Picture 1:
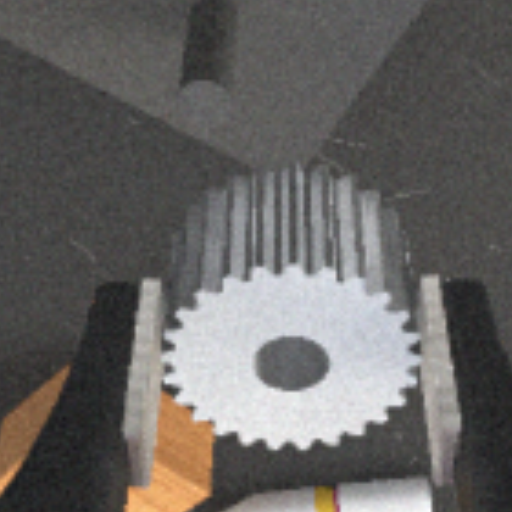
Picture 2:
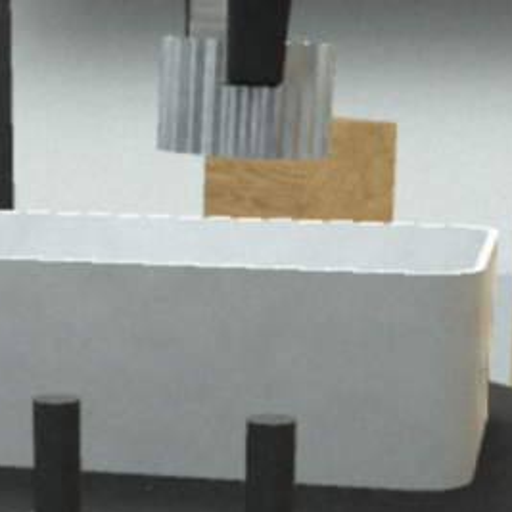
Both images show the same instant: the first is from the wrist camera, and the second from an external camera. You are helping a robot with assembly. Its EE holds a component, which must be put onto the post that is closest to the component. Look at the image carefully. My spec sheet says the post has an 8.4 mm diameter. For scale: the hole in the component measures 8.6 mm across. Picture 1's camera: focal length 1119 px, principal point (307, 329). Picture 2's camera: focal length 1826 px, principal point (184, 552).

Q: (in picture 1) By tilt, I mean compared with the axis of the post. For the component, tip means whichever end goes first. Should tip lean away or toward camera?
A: away

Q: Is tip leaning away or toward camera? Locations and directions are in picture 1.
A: toward

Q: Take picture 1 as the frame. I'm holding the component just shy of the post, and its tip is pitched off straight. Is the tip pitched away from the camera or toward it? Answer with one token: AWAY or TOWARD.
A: TOWARD

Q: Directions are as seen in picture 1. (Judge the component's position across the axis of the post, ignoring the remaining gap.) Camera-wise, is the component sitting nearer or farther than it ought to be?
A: nearer

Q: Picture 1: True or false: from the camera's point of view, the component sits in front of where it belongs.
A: True

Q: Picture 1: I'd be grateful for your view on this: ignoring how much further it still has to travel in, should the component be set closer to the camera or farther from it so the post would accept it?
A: farther

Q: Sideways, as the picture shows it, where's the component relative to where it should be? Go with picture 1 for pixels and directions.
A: Too far right
